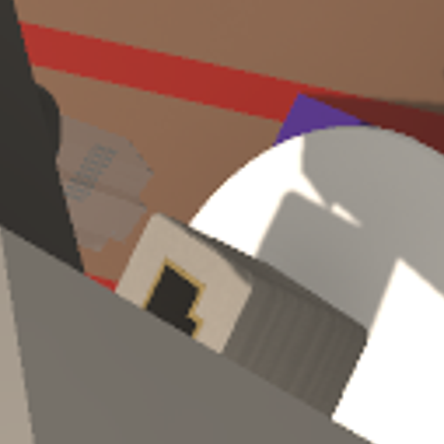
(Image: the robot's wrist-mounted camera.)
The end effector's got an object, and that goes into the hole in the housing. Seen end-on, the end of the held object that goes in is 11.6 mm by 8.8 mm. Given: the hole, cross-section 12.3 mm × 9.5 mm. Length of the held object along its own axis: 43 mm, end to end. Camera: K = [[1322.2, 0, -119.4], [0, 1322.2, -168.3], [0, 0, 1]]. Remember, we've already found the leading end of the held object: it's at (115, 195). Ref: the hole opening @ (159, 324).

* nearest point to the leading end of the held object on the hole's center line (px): (84, 291)
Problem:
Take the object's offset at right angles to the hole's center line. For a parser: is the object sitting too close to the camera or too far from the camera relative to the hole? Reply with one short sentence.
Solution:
It is too far from the camera.
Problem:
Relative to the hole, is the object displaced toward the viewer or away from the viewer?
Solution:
Away from the viewer
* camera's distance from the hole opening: 16.8 cm
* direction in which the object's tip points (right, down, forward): [0.82, 0.38, 0.42]
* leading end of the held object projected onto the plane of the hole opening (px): (187, 230)
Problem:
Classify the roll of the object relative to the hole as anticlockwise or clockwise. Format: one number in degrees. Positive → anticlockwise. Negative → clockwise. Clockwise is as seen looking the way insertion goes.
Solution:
-16.8
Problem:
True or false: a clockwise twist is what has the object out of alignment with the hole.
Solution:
True
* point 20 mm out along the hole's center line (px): (24, 264)
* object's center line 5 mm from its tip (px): (83, 184)
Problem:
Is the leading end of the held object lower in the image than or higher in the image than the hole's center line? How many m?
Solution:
0.0113 m higher
